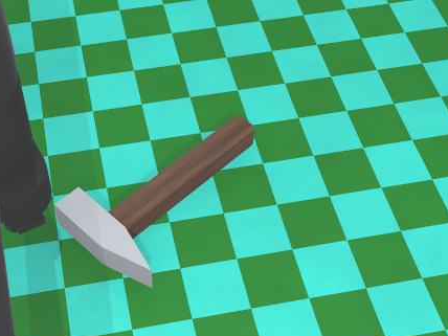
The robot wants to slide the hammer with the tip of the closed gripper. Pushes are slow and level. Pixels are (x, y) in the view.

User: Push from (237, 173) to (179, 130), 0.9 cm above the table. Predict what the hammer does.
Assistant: It slides, and turns counterclockwise by about 30° (seen from above).
